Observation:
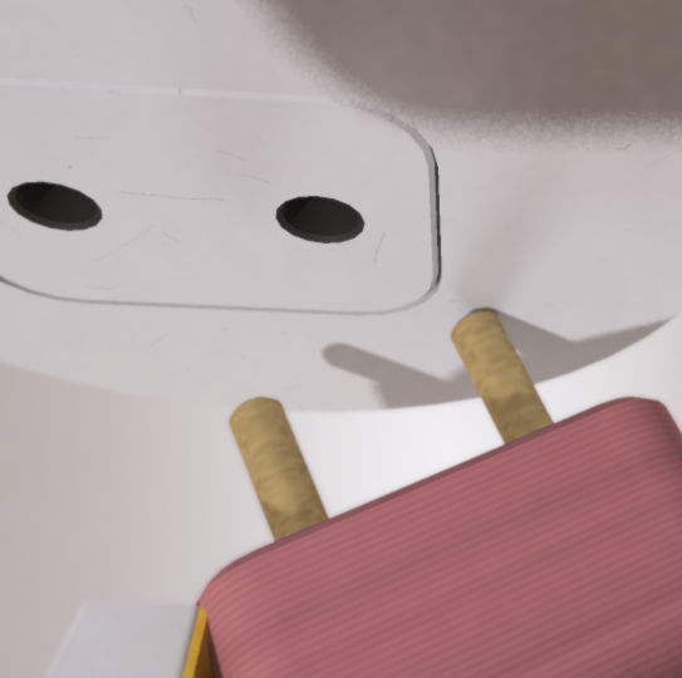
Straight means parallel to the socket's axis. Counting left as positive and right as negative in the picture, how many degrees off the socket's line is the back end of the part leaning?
-25°
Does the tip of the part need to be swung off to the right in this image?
Yes.
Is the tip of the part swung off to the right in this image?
No.
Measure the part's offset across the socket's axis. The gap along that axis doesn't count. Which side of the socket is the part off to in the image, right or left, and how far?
Right, 14.6 mm
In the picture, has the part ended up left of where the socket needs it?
No
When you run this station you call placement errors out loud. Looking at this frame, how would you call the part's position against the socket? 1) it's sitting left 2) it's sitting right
2
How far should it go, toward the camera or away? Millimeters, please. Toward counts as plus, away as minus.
+11.2 mm
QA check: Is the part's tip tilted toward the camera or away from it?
The tip is tilted 10° away from the camera.
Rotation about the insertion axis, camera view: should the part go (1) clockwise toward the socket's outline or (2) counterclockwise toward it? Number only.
1
